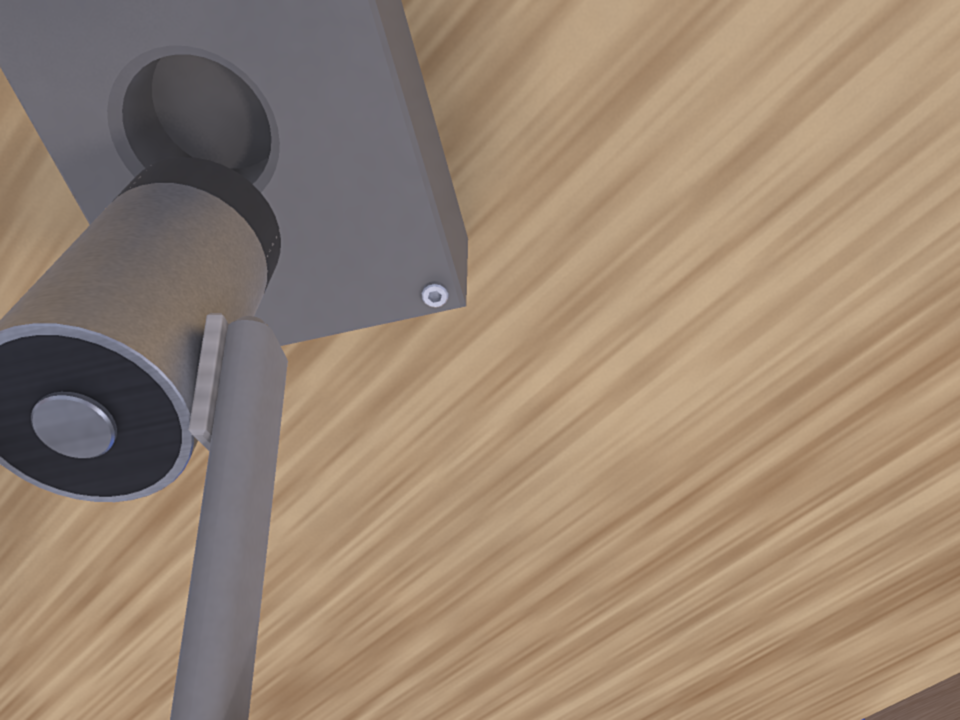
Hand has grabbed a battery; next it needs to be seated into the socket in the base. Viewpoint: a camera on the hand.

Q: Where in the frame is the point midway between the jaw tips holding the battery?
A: (122, 337)

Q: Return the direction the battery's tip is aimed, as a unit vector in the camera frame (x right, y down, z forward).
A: [0.00, -0.56, 0.83]

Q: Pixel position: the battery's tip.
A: (202, 232)

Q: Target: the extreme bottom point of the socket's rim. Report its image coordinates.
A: (208, 202)

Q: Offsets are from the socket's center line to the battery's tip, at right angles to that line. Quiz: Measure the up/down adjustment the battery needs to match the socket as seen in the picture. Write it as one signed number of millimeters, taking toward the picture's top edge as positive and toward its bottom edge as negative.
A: +7 mm

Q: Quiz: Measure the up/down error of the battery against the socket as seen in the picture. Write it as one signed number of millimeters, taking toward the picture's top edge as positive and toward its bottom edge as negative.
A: -7 mm

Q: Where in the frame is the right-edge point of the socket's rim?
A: (268, 133)

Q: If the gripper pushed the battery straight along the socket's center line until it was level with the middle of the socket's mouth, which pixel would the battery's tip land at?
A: (245, 167)

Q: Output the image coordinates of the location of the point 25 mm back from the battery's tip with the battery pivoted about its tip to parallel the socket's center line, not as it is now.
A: (151, 309)

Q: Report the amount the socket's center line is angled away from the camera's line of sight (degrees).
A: 26

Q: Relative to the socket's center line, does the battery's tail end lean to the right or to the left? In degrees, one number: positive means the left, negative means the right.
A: 0

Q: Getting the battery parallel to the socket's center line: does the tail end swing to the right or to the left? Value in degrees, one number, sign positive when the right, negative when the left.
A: 0

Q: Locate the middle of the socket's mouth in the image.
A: (194, 133)

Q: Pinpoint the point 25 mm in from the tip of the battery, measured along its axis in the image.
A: (151, 309)

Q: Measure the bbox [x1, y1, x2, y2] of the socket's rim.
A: [118, 57, 269, 202]

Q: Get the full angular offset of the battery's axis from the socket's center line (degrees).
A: 0
